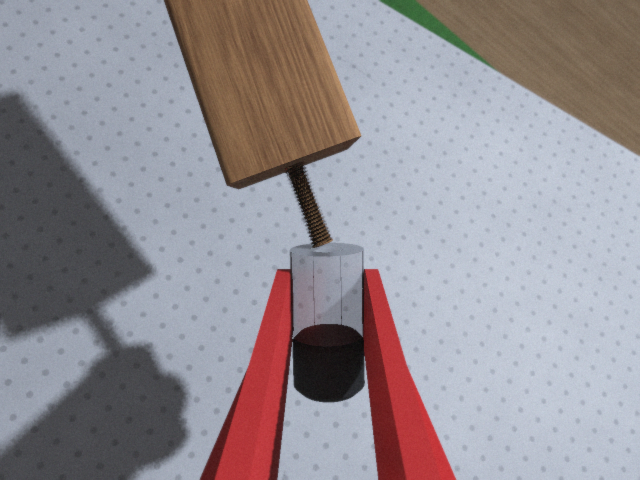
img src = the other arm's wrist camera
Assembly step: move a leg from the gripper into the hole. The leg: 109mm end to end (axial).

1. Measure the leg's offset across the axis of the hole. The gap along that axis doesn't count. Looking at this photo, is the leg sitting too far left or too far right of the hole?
It's sitting too far left.
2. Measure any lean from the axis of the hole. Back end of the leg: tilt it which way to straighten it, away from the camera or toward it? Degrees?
Toward the camera, 5°
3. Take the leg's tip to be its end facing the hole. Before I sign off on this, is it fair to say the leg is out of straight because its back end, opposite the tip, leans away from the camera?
Yes
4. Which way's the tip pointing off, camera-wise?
Toward the camera.
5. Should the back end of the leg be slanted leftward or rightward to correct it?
It should be slanted rightward.
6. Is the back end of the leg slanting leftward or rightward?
It slants leftward.
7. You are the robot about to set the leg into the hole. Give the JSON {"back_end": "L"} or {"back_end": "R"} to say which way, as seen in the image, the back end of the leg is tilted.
{"back_end": "L"}
